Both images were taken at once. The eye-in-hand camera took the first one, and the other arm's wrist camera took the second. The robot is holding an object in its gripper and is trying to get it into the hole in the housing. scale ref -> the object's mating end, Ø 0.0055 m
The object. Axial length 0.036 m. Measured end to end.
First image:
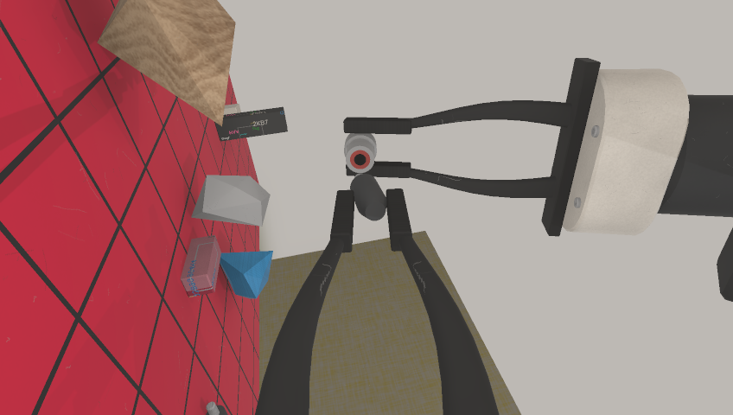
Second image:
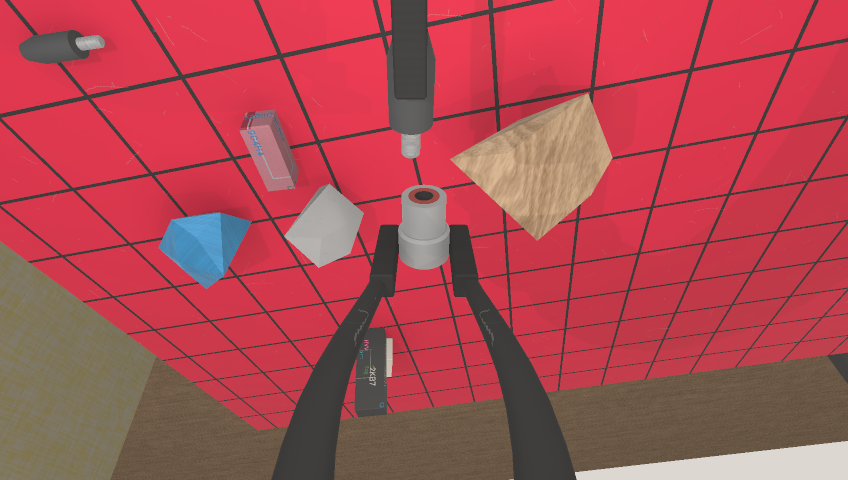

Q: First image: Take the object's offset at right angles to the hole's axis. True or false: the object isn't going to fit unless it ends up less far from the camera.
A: True
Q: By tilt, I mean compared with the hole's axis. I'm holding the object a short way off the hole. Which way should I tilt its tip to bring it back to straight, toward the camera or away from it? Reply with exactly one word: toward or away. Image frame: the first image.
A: toward
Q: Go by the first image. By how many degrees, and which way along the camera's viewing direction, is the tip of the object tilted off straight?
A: 2.1° away from the camera
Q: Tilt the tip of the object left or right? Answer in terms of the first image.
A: Right
